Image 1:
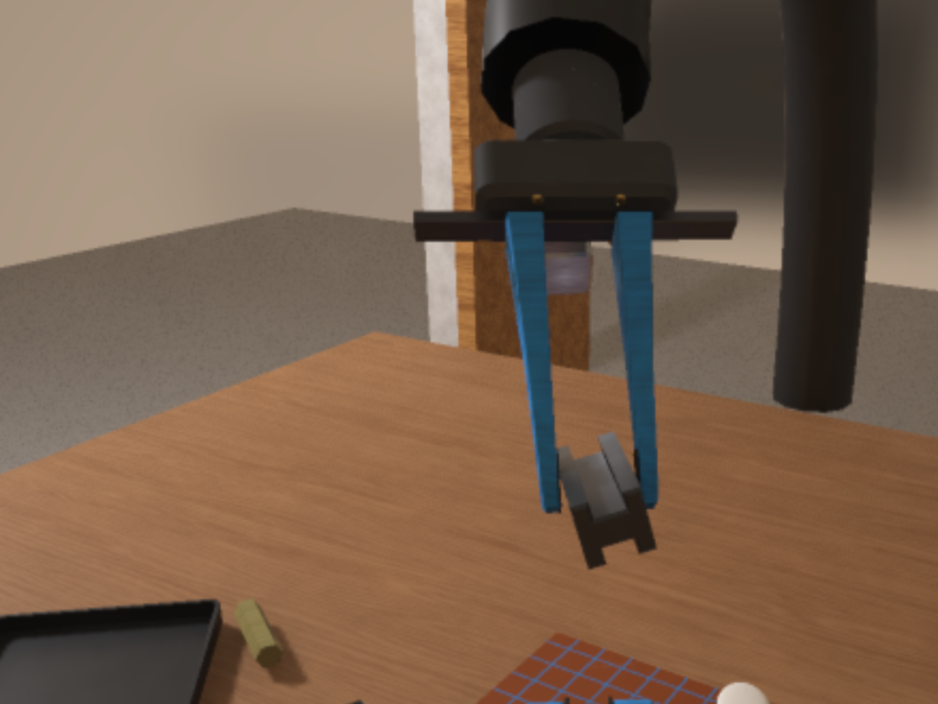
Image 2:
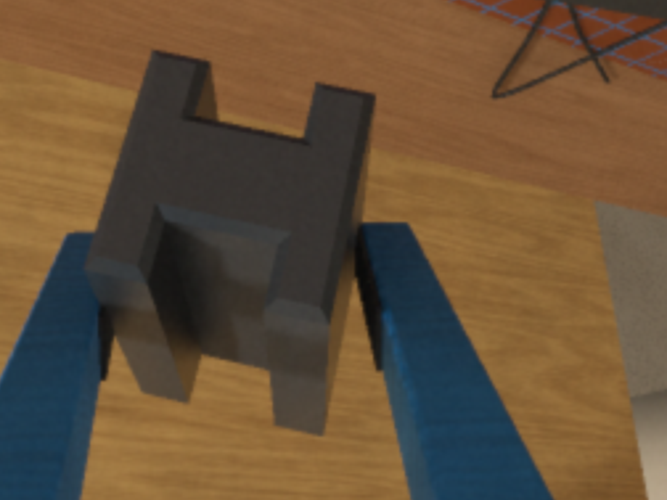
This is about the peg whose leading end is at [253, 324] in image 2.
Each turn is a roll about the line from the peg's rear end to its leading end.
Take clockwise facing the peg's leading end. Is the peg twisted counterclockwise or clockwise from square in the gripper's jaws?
Counterclockwise
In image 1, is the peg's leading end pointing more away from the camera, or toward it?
Toward
